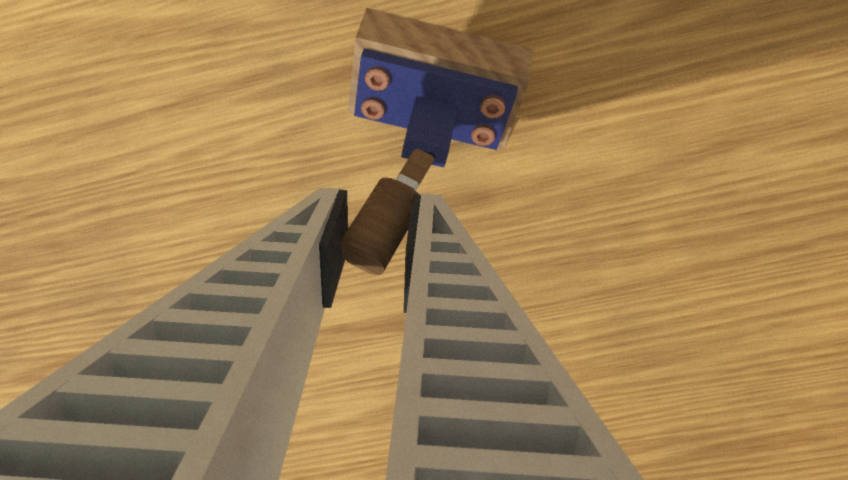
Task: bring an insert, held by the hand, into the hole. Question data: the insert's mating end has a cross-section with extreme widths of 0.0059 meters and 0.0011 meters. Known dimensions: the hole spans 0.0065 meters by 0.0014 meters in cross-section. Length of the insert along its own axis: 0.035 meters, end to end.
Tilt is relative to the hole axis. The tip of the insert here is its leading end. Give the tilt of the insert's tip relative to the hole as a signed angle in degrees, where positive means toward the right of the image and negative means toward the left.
+15°

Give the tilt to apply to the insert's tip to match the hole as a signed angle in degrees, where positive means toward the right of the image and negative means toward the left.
-15°

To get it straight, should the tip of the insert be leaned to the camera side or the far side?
Lean it 11° to the far side.

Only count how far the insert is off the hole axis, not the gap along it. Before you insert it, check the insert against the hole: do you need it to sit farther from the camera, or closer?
Farther

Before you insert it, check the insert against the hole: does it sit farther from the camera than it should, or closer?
Closer

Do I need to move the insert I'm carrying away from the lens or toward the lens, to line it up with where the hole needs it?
I need to move it away from the lens.
